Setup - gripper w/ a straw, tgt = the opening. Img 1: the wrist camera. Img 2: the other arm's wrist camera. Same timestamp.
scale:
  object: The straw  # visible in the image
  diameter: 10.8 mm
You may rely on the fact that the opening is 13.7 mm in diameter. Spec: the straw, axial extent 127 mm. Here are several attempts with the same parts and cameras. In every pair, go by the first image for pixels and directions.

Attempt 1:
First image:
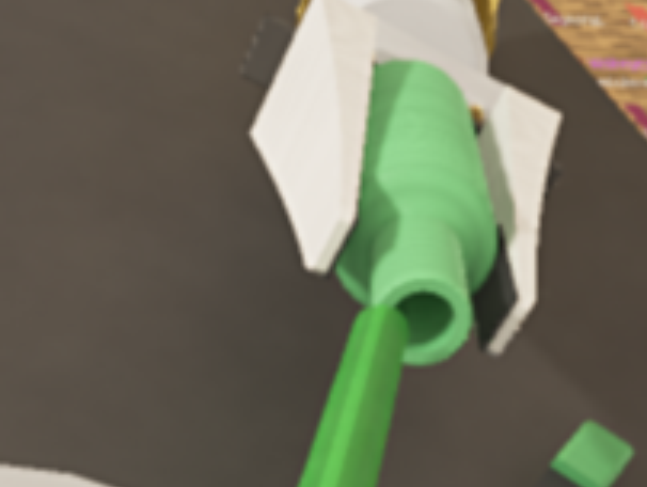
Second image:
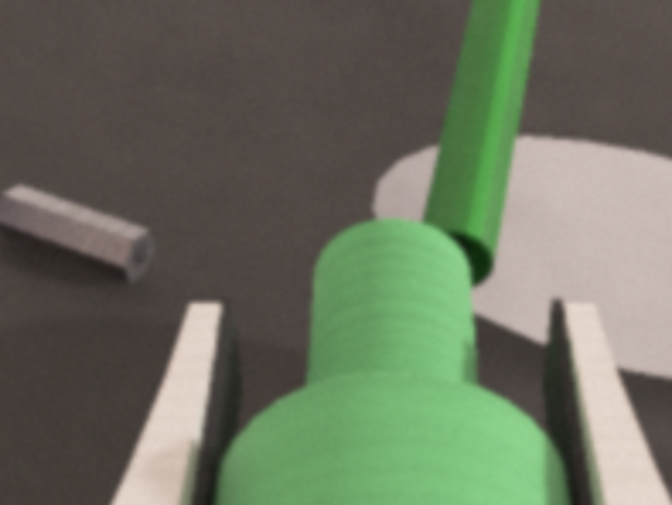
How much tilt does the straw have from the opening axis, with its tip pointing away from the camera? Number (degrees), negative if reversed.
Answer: 9
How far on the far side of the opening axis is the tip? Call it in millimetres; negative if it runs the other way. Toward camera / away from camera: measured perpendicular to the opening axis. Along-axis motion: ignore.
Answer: -2
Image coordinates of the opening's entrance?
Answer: (422, 322)
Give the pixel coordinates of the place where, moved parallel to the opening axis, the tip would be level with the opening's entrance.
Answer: (380, 315)
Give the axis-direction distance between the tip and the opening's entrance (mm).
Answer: 7 mm

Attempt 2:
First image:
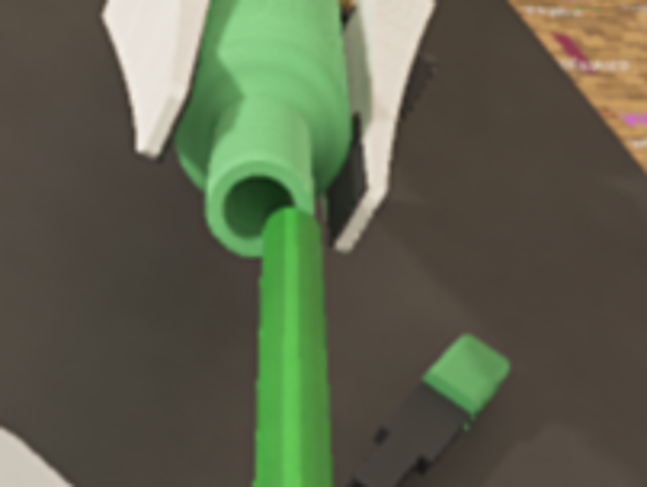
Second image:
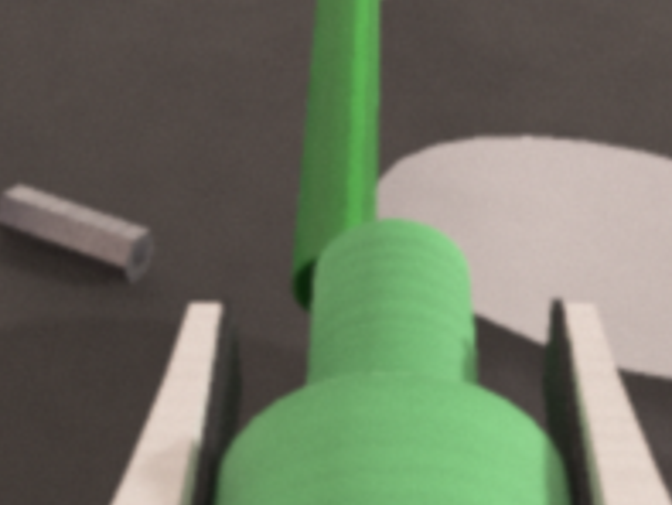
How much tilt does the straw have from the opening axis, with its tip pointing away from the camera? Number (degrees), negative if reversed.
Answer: 0
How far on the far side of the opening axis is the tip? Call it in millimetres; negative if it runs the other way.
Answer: 5
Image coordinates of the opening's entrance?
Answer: (259, 210)
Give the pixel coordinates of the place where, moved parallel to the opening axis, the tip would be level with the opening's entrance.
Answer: (291, 234)
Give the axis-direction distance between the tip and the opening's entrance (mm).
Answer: 0 mm
